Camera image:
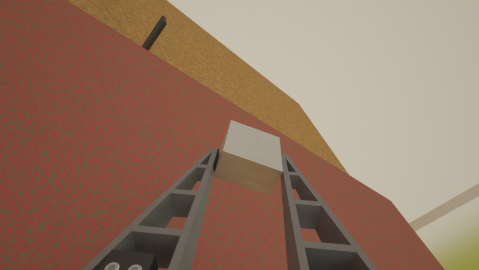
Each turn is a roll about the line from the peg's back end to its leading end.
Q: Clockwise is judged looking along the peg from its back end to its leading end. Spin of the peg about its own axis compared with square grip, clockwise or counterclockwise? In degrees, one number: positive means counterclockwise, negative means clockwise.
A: -17
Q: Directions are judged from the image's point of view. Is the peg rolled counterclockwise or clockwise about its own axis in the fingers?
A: clockwise
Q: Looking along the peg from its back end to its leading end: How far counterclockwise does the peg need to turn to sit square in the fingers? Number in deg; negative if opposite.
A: 17
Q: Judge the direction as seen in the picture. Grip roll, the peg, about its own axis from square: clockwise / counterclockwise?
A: clockwise
